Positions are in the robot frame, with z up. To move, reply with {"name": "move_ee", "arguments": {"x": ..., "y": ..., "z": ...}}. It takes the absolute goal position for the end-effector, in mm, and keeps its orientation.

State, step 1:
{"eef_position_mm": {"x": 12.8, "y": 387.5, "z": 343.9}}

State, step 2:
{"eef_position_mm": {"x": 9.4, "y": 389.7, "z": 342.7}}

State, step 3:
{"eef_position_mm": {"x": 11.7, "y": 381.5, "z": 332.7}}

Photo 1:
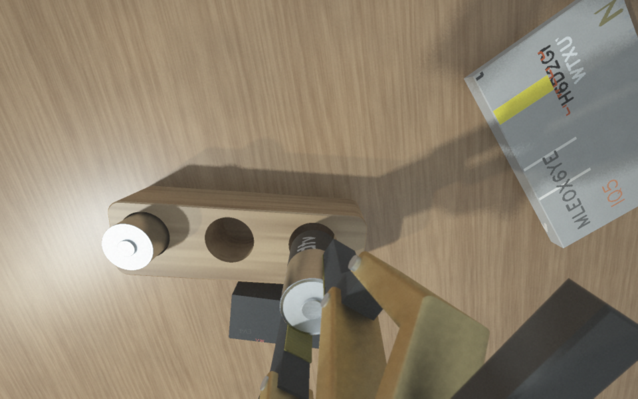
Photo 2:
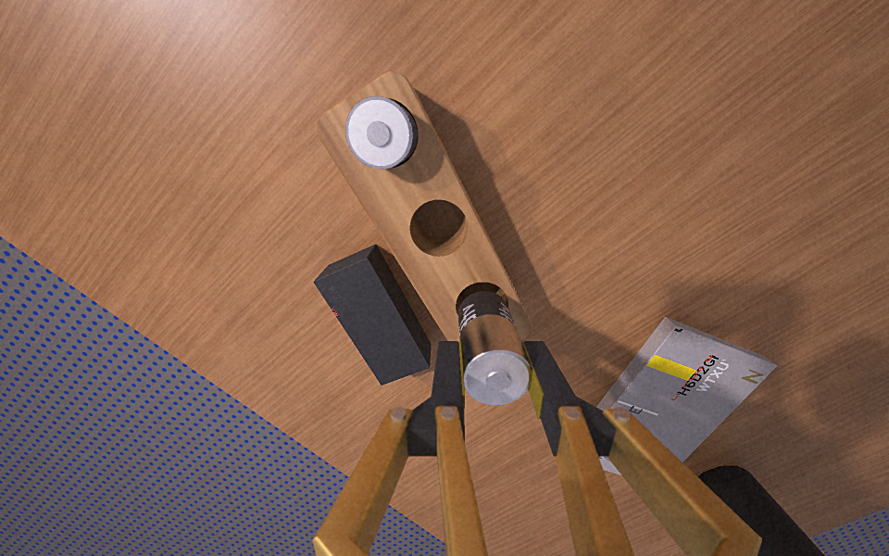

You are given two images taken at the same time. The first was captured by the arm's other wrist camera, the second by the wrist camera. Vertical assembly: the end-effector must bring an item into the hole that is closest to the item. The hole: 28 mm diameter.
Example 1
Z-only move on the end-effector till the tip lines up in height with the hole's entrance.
{"name": "move_ee", "arguments": {"x": 11.7, "y": 381.5, "z": 325.8}}

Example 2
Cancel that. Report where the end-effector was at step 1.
{"x": 12.8, "y": 387.5, "z": 343.9}
